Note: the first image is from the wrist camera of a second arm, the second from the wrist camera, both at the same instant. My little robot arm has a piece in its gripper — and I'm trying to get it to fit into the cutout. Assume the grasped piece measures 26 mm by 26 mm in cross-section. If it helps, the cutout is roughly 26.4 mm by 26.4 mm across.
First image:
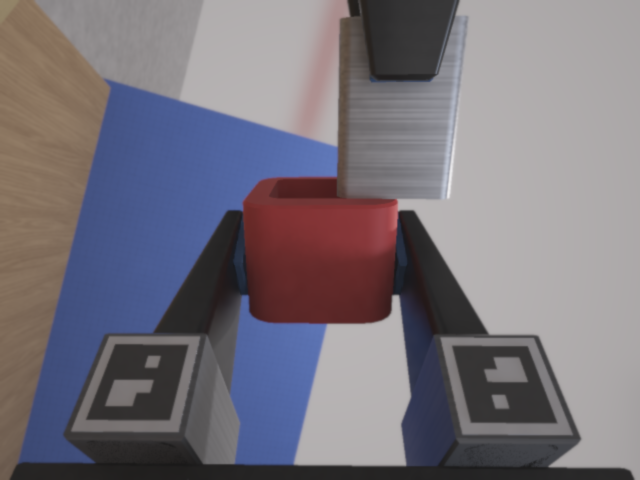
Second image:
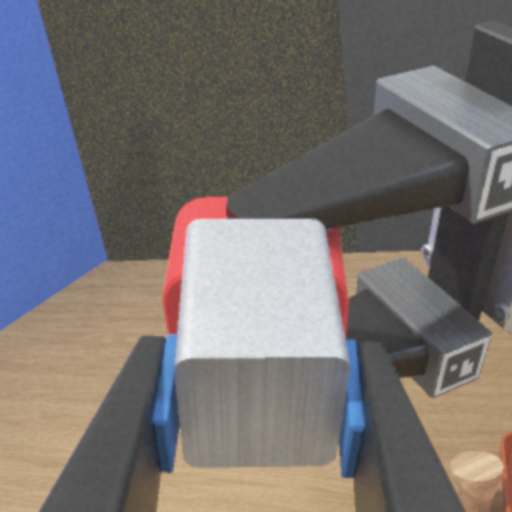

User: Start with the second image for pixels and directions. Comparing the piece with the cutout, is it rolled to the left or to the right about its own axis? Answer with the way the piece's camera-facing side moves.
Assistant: right

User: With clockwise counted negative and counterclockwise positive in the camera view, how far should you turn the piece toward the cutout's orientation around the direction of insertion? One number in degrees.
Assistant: +3°

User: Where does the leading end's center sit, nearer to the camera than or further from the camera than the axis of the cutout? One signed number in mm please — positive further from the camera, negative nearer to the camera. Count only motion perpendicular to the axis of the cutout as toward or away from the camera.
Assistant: -16.5

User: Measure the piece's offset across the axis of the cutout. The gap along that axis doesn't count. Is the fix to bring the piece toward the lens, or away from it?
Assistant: Away from the lens, 16.5 mm.

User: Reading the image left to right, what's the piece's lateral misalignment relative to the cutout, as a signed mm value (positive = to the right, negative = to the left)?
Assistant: +0.9 mm
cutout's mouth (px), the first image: (323, 187)
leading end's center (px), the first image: (387, 185)
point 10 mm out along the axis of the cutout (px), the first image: (323, 148)
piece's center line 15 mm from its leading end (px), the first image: (391, 125)
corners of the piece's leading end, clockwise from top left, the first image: (337, 175), (428, 176), (451, 199), (336, 198)
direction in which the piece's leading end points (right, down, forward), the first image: [0.00, 0.94, 0.35]
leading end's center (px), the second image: (255, 277)
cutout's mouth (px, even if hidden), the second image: (249, 337)
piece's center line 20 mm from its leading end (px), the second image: (258, 345)
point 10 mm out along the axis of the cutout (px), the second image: (248, 369)
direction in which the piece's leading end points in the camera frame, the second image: [-0.03, -0.71, 0.70]
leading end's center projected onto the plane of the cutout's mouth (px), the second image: (255, 275)
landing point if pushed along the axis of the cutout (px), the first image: (387, 188)

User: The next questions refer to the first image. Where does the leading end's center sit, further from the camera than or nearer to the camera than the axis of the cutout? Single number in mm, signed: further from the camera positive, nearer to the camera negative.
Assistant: -0.4

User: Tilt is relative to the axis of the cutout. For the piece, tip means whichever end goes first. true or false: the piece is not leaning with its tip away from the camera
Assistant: false
